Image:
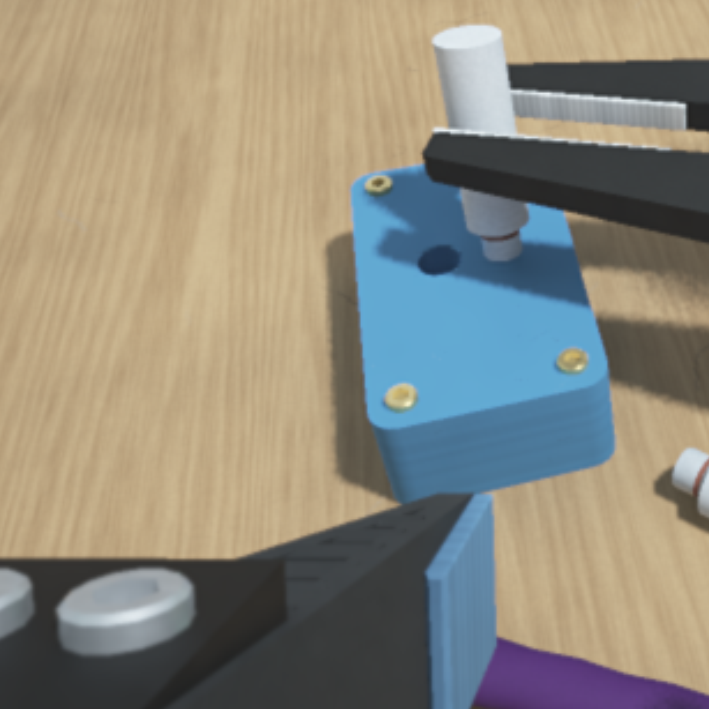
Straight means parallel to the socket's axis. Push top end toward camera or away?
toward

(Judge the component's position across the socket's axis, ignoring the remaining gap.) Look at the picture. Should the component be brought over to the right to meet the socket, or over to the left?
left

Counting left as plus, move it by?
11.5 mm
